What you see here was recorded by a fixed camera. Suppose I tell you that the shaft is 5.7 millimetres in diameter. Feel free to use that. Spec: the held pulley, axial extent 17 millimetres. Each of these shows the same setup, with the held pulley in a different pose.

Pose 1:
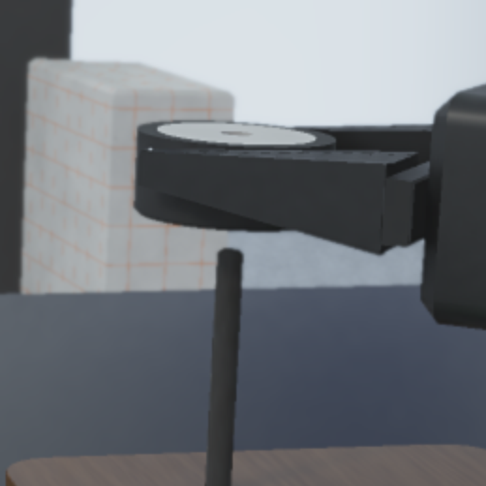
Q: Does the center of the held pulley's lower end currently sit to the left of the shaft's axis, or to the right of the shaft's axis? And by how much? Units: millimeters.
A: 0.0 mm
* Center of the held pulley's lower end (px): [232, 215]
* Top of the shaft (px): [230, 249]

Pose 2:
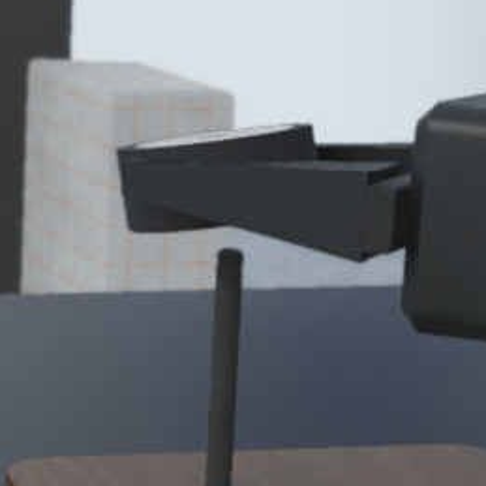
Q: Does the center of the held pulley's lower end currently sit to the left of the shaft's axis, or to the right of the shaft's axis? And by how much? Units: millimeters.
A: Left, 1.3 mm
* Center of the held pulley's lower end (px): [226, 218]
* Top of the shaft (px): [230, 249]

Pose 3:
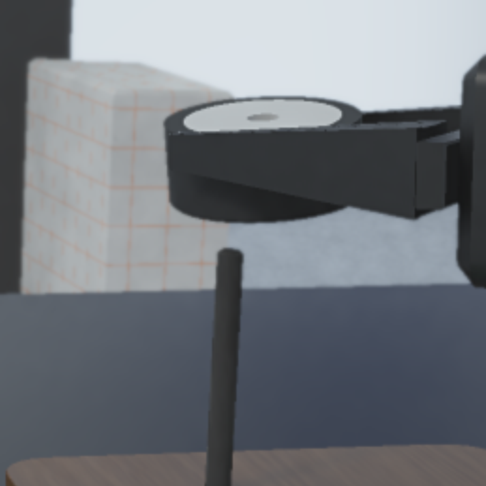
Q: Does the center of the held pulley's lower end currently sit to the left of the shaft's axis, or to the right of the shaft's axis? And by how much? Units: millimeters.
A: Right, 7.2 mm
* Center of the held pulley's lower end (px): [267, 197]
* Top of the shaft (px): [230, 249]

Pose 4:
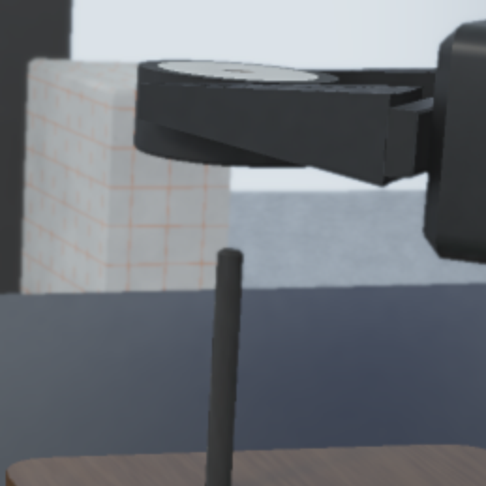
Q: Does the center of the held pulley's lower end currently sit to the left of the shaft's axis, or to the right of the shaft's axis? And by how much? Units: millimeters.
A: Left, 0.5 mm
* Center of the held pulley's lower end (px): [233, 154]
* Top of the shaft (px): [230, 249]

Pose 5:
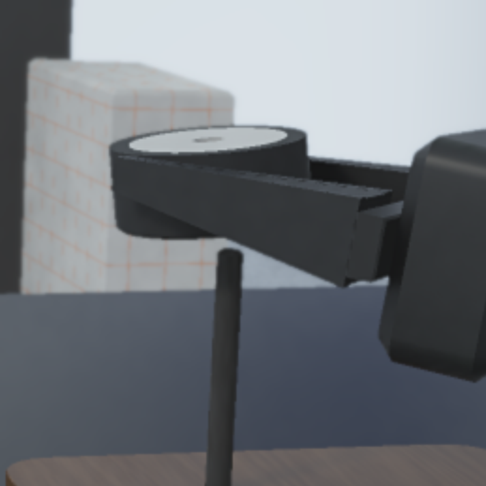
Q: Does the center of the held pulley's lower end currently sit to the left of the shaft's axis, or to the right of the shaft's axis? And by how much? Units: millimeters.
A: Left, 3.7 mm
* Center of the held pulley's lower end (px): [214, 221]
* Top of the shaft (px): [230, 249]

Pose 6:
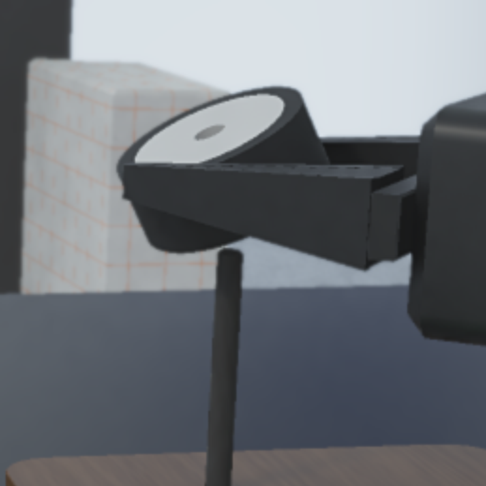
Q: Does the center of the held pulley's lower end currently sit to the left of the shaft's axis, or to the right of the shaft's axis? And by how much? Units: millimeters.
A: Right, 1.6 mm
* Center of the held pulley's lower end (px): [240, 205]
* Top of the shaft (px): [230, 249]

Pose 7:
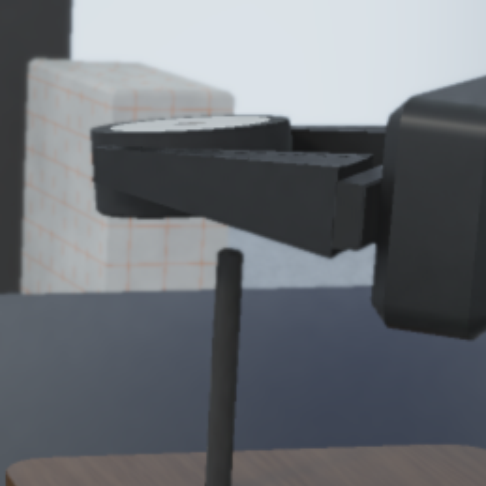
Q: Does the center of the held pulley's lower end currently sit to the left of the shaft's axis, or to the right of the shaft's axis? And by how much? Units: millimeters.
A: Left, 7.7 mm
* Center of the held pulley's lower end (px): [196, 206]
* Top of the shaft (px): [230, 249]

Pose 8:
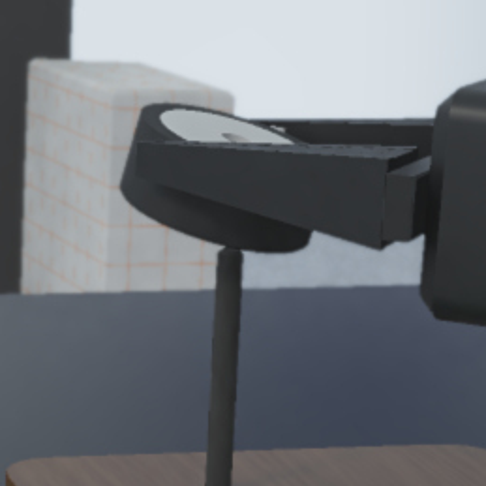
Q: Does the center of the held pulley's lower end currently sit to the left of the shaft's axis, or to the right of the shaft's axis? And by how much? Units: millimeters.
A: Left, 3.8 mm
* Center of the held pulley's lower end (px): [214, 216]
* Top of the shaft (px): [230, 249]
